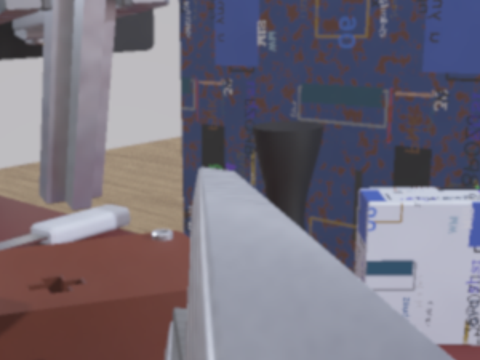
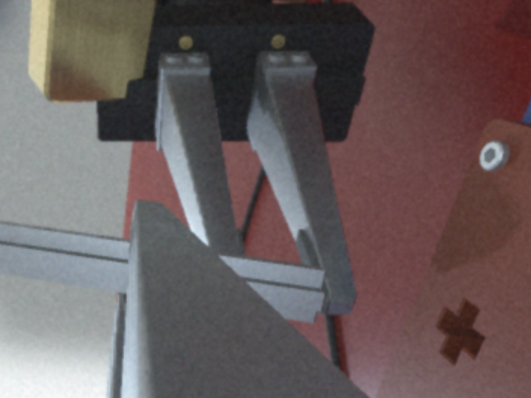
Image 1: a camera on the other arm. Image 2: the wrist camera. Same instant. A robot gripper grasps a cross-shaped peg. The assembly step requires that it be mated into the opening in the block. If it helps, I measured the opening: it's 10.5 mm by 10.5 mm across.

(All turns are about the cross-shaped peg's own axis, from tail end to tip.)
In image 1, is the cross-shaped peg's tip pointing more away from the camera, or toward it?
away
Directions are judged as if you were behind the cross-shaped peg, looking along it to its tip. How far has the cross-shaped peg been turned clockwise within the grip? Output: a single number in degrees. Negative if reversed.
-9.2
